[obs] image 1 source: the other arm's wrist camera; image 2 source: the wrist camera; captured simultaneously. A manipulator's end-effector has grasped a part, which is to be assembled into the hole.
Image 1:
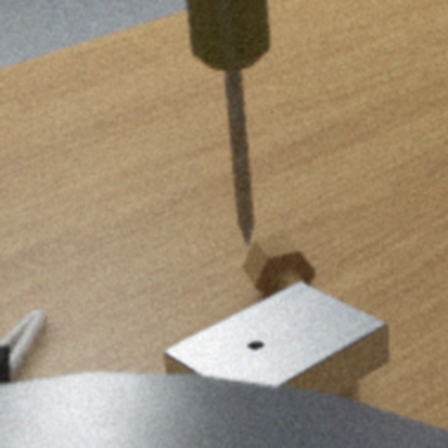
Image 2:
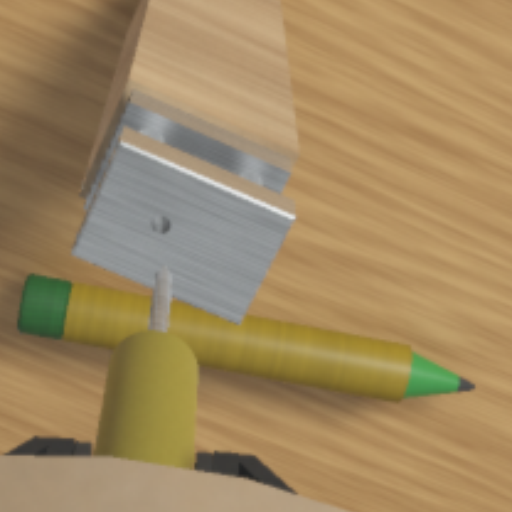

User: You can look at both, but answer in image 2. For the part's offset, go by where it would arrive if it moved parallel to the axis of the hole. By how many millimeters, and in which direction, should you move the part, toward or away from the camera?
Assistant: 0.6 mm away from the camera

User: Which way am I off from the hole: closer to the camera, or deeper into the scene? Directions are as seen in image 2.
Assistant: Closer to the camera.

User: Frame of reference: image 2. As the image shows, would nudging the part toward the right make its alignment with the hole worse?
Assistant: Yes
